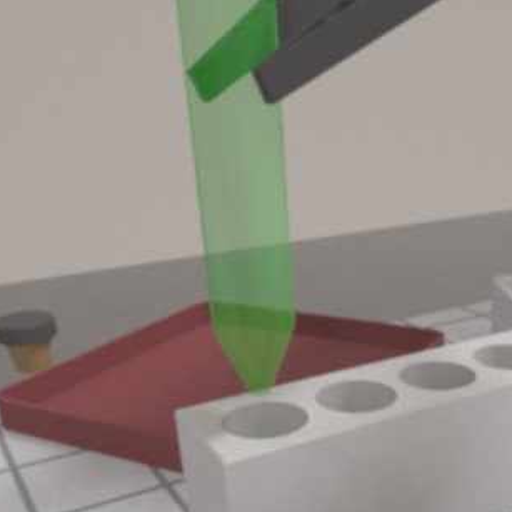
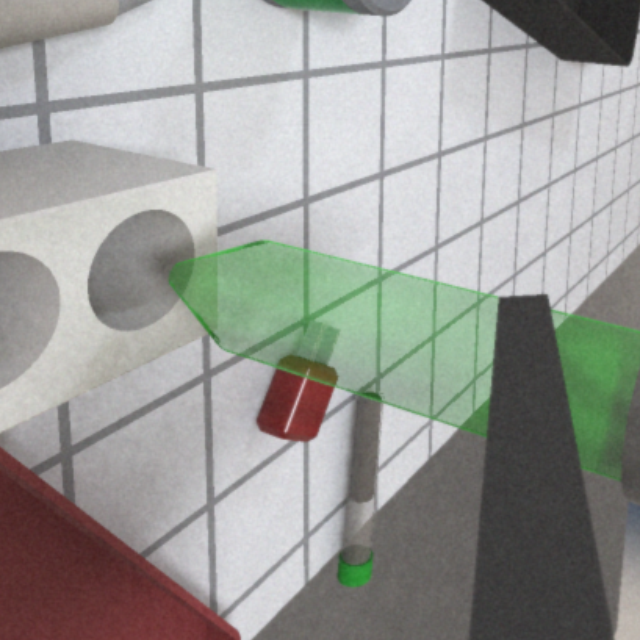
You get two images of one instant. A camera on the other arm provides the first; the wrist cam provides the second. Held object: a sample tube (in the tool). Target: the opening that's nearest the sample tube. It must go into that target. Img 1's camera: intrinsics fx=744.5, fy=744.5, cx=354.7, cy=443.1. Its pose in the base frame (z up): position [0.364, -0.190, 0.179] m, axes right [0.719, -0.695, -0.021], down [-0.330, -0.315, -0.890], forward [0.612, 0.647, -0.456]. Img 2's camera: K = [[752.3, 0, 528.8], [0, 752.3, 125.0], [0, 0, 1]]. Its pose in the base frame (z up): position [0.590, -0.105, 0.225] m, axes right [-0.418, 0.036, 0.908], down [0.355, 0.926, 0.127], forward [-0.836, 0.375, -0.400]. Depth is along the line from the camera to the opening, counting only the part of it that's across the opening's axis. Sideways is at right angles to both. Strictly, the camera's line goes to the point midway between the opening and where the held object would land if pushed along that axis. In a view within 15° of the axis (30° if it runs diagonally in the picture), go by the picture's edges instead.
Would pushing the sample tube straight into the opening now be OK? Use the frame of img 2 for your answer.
Yes. It's lined up and straight, so push it straight in.
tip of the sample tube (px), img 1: x=259, y=392
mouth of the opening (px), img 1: x=264, y=419
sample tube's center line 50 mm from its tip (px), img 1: x=245, y=231
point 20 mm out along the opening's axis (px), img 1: x=260, y=361
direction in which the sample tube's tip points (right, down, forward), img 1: [0.02, 0.89, 0.46]
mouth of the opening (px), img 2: x=145, y=269
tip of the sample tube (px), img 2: x=179, y=275
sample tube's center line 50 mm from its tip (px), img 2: x=357, y=326
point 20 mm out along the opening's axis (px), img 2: x=208, y=288
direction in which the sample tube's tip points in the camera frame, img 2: [-0.91, -0.13, 0.40]
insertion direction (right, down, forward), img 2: [-0.91, -0.13, 0.40]
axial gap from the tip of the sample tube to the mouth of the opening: 10 mm
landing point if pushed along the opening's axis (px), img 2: x=149, y=266
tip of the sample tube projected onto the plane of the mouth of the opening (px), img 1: x=262, y=420
